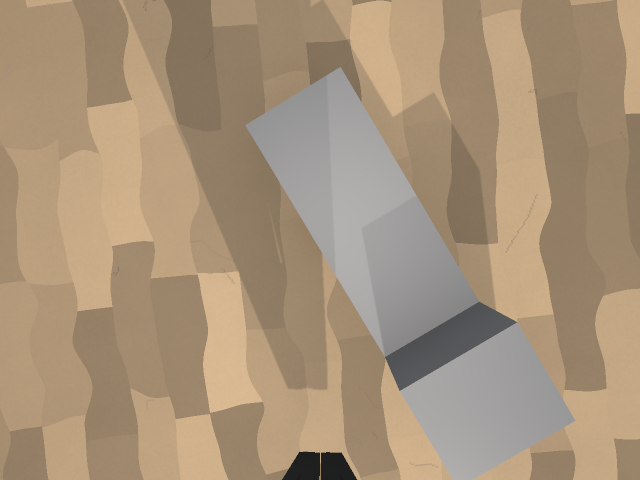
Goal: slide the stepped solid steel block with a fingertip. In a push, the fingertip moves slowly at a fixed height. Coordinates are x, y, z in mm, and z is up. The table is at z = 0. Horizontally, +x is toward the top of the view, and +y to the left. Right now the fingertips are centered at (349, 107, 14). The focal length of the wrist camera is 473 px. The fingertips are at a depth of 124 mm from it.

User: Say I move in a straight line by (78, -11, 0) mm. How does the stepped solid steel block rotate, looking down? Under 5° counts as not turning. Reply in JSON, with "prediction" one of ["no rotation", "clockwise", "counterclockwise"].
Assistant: {"prediction": "clockwise"}
